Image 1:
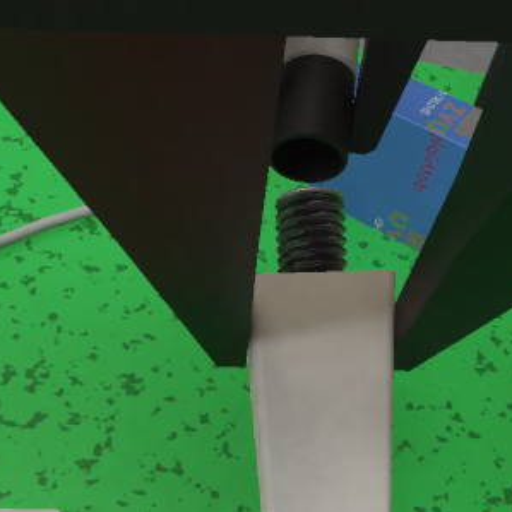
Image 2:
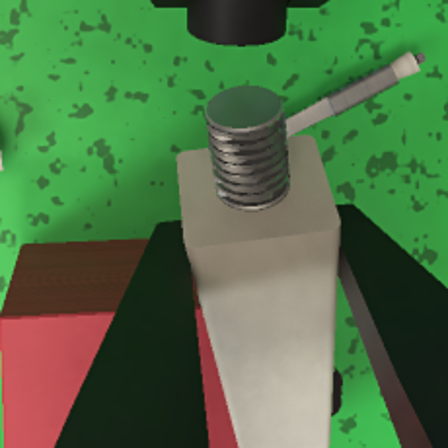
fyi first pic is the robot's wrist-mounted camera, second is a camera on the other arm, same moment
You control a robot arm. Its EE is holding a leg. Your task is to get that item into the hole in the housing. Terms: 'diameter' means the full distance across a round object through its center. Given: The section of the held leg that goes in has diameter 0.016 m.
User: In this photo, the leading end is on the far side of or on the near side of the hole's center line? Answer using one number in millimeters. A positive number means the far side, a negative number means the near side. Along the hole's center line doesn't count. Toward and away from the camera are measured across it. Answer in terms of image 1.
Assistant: -5
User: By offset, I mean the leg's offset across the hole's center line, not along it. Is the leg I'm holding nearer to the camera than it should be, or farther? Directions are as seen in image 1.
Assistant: It's nearer than it should be.
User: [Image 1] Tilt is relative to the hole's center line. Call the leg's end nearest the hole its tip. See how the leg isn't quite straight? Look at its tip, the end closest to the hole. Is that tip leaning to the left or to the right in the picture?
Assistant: Left
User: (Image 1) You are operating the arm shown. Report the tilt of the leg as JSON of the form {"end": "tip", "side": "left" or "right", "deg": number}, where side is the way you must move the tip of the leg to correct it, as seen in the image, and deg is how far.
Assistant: {"end": "tip", "side": "right", "deg": 9}
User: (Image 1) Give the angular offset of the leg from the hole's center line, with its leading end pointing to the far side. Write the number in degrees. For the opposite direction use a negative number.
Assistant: -12
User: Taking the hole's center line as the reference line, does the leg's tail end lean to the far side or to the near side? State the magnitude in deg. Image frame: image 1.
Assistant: 12 deg to the far side
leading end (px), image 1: (309, 198)
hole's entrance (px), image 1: (306, 160)
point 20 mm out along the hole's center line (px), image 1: (297, 235)
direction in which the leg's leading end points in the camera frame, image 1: [-0.03, -1.00, 0.08]
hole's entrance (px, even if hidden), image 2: (236, 31)
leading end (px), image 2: (243, 106)
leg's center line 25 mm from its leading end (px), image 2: (254, 202)
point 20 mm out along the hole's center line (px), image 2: (232, 124)
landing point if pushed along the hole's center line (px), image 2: (246, 39)
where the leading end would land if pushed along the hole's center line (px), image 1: (315, 146)
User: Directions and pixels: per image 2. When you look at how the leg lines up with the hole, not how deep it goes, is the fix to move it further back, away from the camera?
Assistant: Yes
